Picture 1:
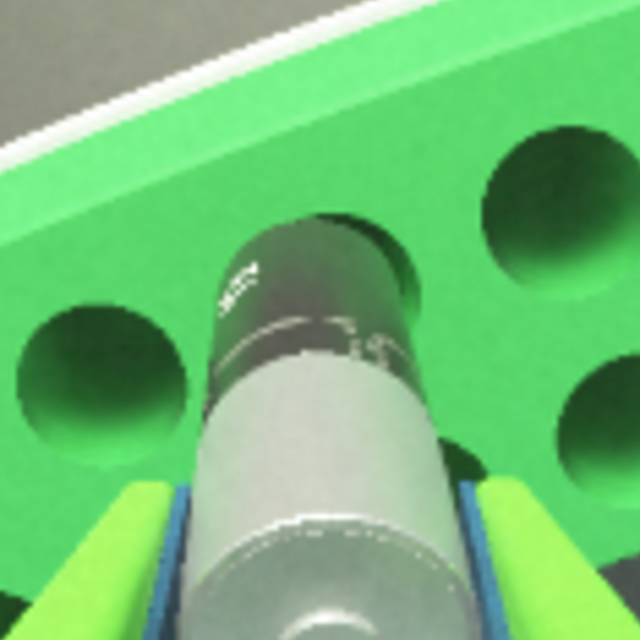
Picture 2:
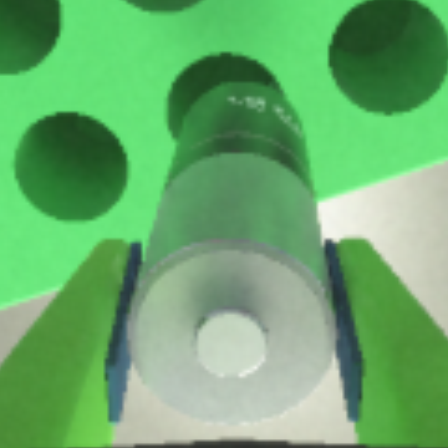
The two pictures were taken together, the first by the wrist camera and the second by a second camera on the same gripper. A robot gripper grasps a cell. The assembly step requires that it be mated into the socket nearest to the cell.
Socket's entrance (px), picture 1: x=332, y=299
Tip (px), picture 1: x=308, y=307
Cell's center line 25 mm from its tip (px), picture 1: x=314, y=392
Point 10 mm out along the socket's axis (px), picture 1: x=335, y=324
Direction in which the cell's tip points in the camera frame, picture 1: [-0.02, -0.43, 0.90]
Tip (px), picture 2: x=242, y=141
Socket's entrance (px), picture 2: x=226, y=112
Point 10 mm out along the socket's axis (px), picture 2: x=224, y=129
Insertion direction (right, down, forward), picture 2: [0.04, -0.40, 0.92]
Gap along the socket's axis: 0.0100 m
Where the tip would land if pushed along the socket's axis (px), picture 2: x=243, y=124
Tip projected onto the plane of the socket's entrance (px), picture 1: x=306, y=282
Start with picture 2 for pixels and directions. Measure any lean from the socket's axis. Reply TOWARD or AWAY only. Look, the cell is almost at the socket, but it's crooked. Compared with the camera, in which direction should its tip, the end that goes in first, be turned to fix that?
TOWARD
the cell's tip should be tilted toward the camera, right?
yes
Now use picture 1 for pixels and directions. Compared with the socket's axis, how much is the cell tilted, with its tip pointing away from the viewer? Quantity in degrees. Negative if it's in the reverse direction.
-2.4
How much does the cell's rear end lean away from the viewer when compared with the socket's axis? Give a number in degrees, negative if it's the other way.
+2.4
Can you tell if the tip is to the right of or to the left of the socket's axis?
Left
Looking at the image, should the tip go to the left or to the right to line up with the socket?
Right
